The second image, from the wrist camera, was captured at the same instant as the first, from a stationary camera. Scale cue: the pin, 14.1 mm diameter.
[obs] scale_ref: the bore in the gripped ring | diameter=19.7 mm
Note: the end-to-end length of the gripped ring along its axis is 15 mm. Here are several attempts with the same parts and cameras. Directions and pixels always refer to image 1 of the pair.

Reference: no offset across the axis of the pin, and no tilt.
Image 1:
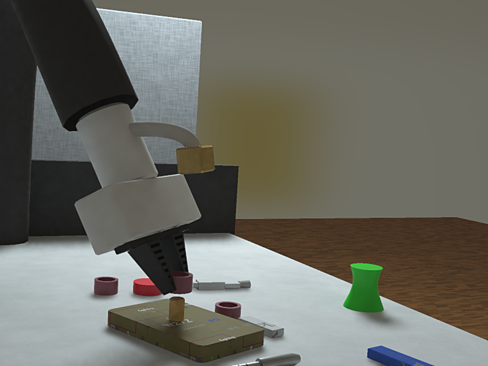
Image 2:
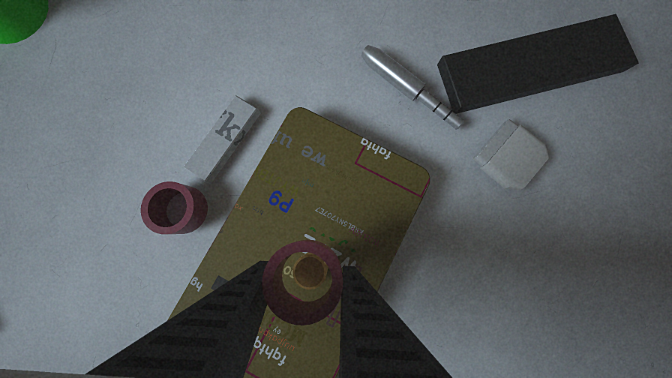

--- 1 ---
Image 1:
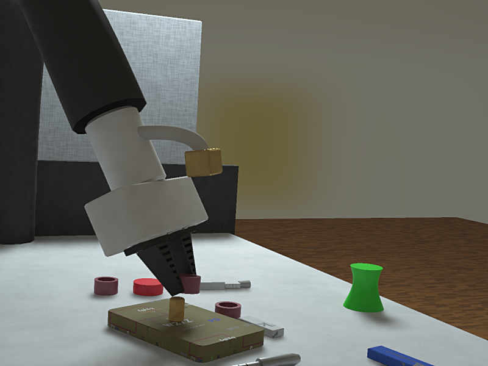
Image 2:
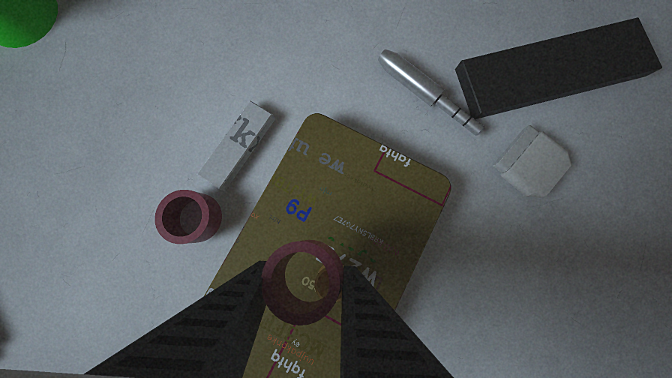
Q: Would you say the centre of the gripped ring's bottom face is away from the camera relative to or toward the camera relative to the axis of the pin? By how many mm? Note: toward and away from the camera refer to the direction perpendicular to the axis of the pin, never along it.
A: 6.5 mm away

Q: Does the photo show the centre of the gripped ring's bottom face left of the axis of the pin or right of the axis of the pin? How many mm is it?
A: 7.1 mm right
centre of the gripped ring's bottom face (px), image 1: [185, 291]
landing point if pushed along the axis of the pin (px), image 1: [185, 296]
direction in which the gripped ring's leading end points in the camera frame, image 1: [-0.09, 1.00, -0.02]

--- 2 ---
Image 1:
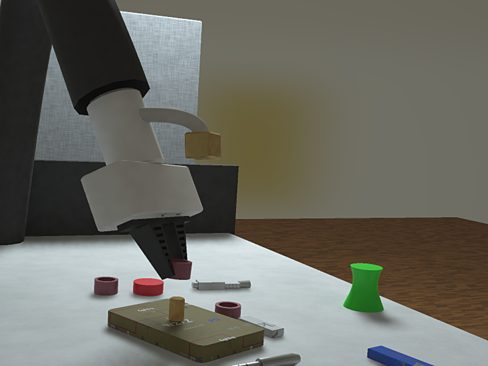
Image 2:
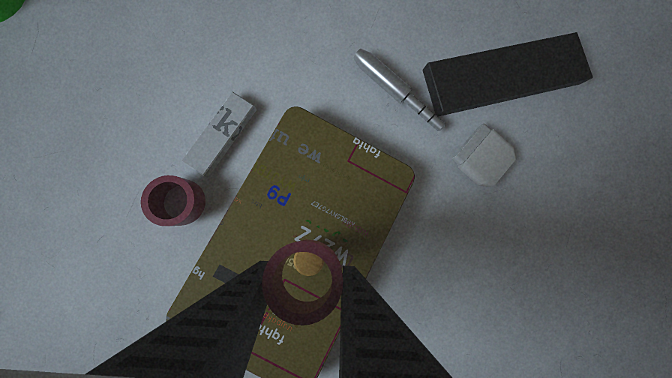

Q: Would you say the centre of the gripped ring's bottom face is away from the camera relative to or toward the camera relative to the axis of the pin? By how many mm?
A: 1.0 mm away

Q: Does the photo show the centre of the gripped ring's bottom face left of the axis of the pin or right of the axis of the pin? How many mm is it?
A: 2.3 mm left
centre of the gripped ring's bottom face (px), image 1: [175, 277]
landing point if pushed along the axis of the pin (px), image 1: [174, 297]
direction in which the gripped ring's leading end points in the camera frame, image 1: [-0.12, 0.99, 0.02]

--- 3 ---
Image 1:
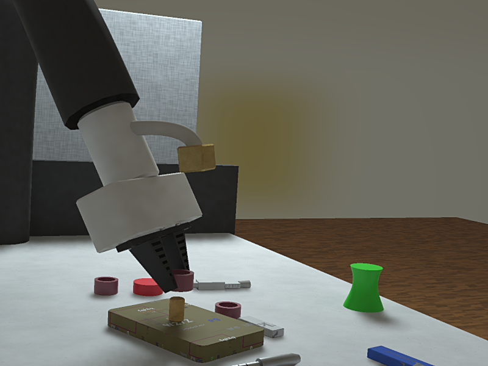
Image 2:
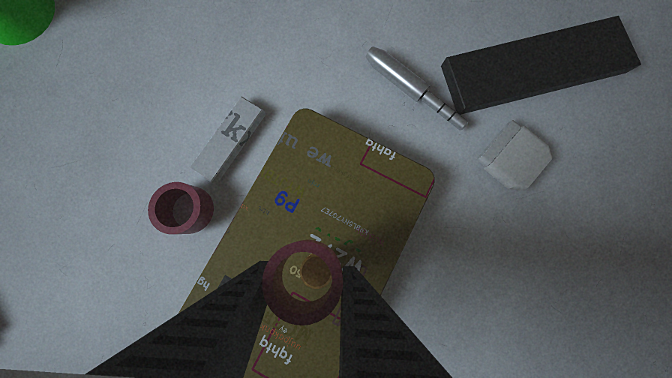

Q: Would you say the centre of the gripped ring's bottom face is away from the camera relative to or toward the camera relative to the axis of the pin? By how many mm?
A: 2.6 mm away

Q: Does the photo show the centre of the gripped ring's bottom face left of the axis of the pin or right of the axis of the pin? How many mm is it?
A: 0.9 mm right
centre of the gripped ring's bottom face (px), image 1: [178, 288]
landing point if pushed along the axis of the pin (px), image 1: [178, 297]
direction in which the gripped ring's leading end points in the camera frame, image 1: [-0.06, 0.99, 0.09]
